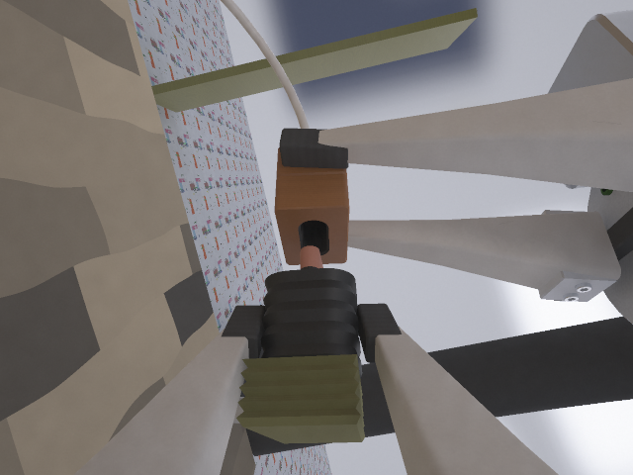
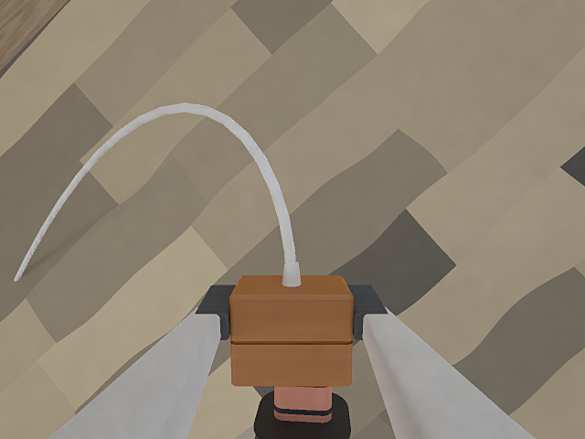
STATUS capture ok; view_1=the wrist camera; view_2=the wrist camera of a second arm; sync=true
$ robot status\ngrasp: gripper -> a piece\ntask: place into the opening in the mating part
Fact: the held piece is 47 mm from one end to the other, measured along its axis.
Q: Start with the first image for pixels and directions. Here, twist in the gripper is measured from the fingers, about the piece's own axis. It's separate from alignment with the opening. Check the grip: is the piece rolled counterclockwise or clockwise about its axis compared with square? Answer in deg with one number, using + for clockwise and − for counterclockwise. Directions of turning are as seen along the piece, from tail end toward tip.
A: -8
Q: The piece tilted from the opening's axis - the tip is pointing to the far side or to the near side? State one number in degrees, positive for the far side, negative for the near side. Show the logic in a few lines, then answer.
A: Tip at x=312, y=259
30 mm back along its center line: x=312, y=362
If it were straight, that would be at x=313, y=362
The difference has a component of 0.0 px to the far side
At about 1.04 px/mm, that's 0.0 / 1.04 = 0.0 mm
Its tail end leans asin(0.0 / 30) = 0° that way
Answer: 0
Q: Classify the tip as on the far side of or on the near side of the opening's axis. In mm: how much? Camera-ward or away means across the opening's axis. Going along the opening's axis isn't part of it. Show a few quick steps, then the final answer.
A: The first image: tip at x=312, y=259, opening at x=314, y=239
The second image: tip at x=302, y=381, opening at x=291, y=366
Let g be the gap along the axis, d the offset away from the first image's camera, and s the offset to the right in the first image
s ≈ -0.6 mm
In the first image it looks 5.9 mm out along the axis: 0.84 g + 0.54 d = 5.9
In the second image it looks 3.2 mm across the axis (right is positive): 1.0 d + 0.04 s = 3.2
Solving: g = 5.0 mm, d = 3.2 mm
Answer: Far side, 3.2 mm
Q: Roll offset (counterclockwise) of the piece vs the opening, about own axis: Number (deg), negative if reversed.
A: +5
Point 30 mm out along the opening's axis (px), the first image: x=315, y=339
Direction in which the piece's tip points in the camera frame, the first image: [-0.01, -0.85, 0.53]
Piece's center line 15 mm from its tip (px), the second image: x=302, y=429
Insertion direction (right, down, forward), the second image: [0.00, -0.99, -0.12]
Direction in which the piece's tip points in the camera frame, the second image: [0.00, -0.99, -0.13]
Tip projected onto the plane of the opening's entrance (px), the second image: x=302, y=365
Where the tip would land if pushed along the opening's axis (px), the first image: x=312, y=245
